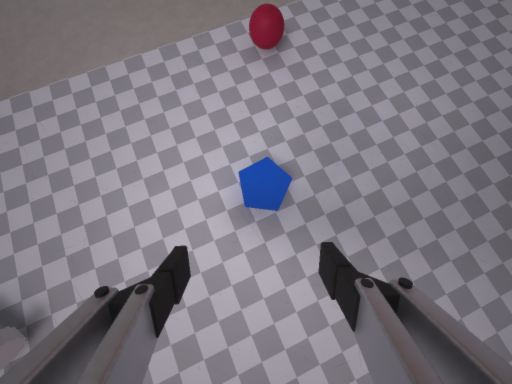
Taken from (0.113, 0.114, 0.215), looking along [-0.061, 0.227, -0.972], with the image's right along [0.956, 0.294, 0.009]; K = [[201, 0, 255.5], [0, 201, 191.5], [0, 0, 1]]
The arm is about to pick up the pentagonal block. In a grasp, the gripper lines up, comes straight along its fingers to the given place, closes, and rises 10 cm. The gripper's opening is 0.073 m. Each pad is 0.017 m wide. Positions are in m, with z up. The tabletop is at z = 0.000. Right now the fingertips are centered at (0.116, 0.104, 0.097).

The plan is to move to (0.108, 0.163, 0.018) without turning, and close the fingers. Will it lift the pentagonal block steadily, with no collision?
No

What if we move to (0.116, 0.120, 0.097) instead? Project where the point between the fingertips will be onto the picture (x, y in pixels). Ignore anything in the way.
(262, 232)

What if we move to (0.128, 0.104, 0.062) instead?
(270, 260)

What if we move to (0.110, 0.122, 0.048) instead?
(253, 229)

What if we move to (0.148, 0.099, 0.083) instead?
(300, 282)
